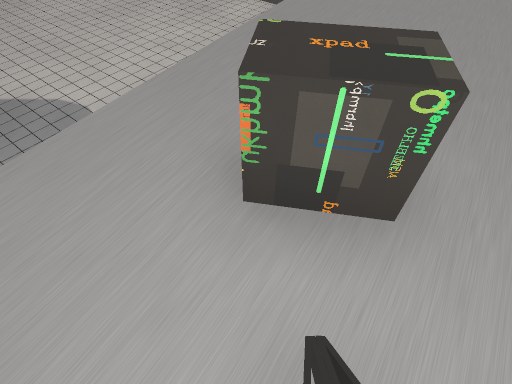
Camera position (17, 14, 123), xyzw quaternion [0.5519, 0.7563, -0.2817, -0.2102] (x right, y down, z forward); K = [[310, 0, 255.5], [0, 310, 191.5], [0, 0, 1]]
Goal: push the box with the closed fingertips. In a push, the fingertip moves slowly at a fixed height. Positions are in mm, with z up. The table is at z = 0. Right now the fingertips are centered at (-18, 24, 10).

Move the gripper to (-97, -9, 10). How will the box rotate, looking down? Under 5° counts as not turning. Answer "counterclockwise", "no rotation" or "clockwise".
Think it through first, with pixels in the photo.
The push goes from (314, 345) to (280, 167).
In the photo, it goes mostly up.
The center of mass is at (330, 125). Projected to the push's height, it's at (321, 164).
The push's line passes left of the center of mass.
Pushing up, left of the center of mass, turns it clockwise.
Answer: clockwise
